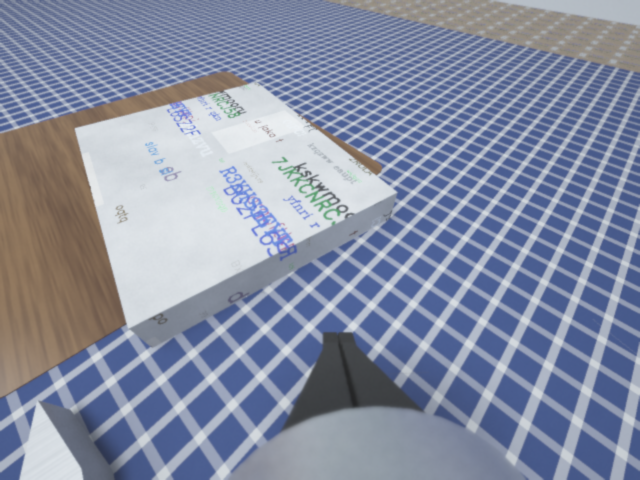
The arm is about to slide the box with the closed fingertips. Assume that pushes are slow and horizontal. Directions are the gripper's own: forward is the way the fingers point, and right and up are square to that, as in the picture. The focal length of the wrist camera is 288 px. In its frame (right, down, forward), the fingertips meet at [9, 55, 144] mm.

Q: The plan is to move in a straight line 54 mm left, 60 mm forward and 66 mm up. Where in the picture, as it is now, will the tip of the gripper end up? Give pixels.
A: [254, 219]

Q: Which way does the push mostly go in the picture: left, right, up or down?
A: up

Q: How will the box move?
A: It slides along with almost no turn.

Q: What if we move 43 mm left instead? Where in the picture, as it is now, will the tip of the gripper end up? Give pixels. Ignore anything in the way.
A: [251, 348]

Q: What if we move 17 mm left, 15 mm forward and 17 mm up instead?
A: [304, 306]
